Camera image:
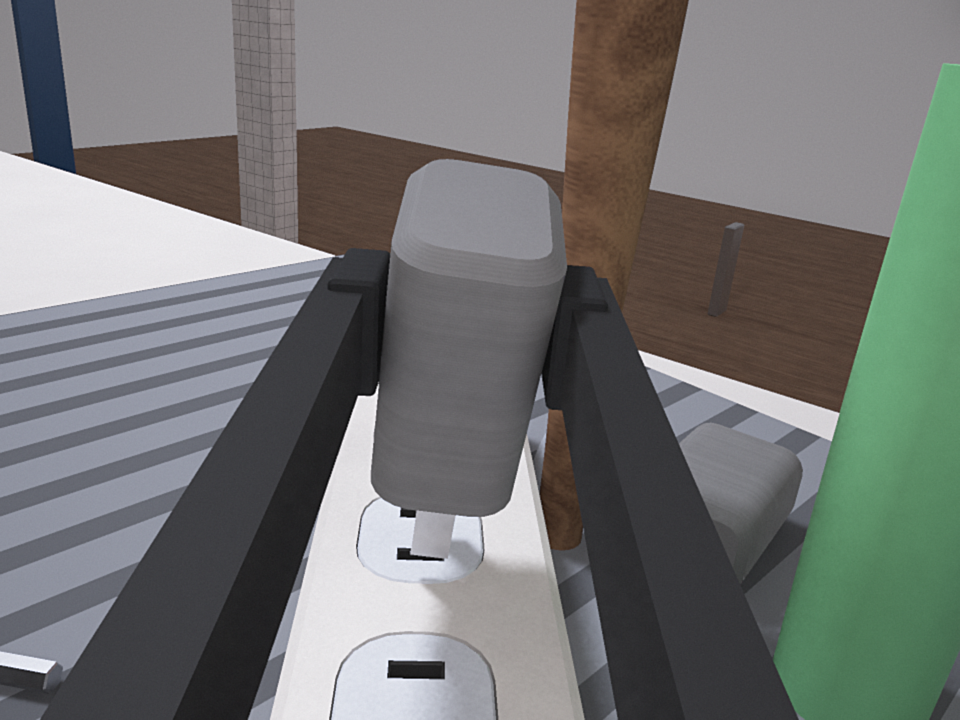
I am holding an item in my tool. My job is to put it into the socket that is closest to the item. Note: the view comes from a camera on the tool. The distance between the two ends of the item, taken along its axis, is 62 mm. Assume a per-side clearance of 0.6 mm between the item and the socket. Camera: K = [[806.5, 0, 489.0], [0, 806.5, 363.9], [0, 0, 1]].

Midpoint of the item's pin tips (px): (432, 526)
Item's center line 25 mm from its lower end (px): (450, 418)
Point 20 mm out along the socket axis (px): (426, 437)
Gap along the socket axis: 5 mm
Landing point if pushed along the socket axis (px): (430, 550)
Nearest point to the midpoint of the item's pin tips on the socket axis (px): (422, 508)
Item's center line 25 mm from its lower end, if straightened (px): (440, 398)
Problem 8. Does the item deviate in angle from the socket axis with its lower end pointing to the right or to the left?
Left
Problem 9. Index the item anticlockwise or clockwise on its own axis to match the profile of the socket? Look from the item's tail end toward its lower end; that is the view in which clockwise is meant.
Anticlockwise
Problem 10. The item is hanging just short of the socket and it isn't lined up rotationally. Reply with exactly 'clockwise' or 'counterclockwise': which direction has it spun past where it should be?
clockwise
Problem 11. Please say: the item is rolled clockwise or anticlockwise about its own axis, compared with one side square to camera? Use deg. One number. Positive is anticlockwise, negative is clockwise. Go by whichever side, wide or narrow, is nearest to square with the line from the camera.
+2
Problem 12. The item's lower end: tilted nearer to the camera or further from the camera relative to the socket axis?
Further
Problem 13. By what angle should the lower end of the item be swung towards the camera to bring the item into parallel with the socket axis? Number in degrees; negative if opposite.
+13
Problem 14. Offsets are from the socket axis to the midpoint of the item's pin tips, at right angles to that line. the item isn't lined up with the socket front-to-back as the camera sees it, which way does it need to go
back, away from the camera
